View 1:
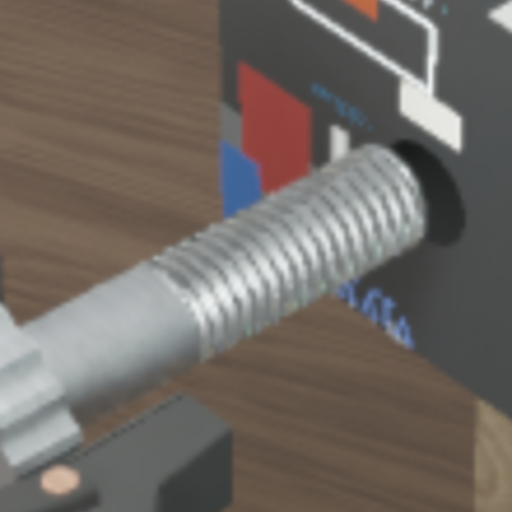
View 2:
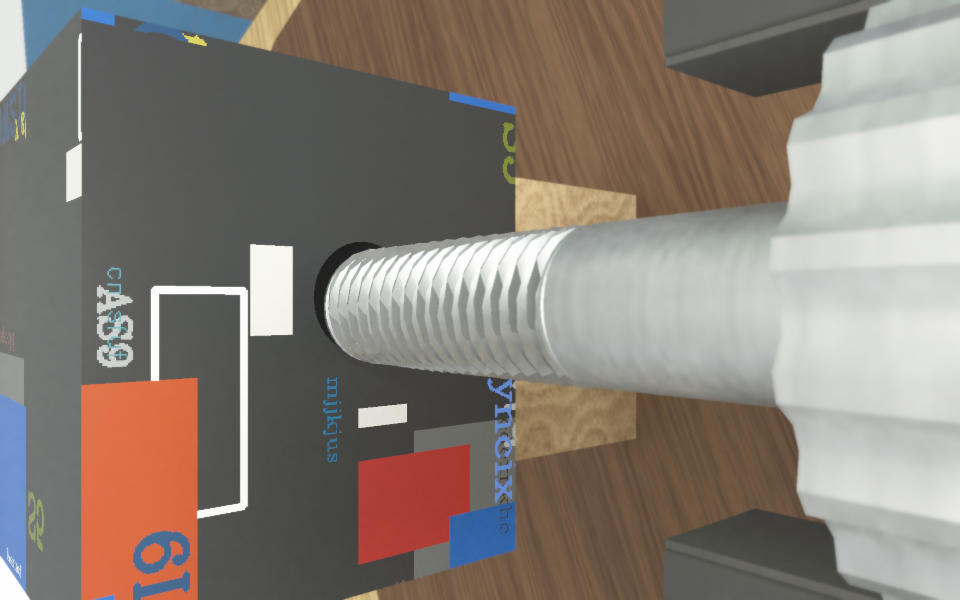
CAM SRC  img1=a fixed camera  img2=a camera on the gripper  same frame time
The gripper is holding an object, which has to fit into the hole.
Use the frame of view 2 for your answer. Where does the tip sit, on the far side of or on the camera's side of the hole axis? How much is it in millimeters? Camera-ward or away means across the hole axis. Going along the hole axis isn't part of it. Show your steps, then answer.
View 2: tip at (372, 306), hole at (364, 297)
View 1: tip at (390, 194), hole at (424, 193)
Let g be the gap along the axis, d the offset away from view 2's camera, and s the offset downward in view 2
s ≈ 1.2 mm
In view 2 it looks 1.2 mm out along the axis: 0.53 g + 0.85 d - 0.01 s = 1.2
In view 1 it looks 4.1 mm out along the axis: 0.84 g + 0.4 d + 0.36 s = 4.1
Solving: g = 5.2 mm, d = -1.8 mm
Final answer: Camera's side, 1.8 mm

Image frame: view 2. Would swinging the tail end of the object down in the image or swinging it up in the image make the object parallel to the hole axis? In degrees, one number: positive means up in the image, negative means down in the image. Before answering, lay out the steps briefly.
Tip at (372, 306)
50 mm back along its center line: (669, 305)
If it were straight, that would be at (682, 308)
The difference has a component of 3.5 px up in the image
At about 11.45 px/mm, that's 3.5 / 11.45 = 0.3 mm
Its tail end leans asin(0.3 / 50) = 0° that way
Final answer: 0

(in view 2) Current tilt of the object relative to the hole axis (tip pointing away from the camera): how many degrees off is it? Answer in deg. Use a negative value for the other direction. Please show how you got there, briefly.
If it were straight, the object would be seen about 33° from end-on
It's seen about 31° from end-on
Its tail end leans 33 - 31 = 2° towards the camera, so its tip points away from the camera
Final answer: 2

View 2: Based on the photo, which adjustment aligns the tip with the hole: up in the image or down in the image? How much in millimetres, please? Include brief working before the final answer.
Tip at (372, 306), hole at (364, 297)
Gap along the axis ≈ 5.3 mm
Pushed straight in, it lands at (352, 306)
Its miss has a component of 8.6 px down in the image
Scale that way ≈ 6.93 px/mm
Offset = 8.6 / 6.93 = 1.2 mm
Final answer: Up, 1.2 mm
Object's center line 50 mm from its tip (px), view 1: (114, 344)
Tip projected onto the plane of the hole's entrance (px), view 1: (418, 178)
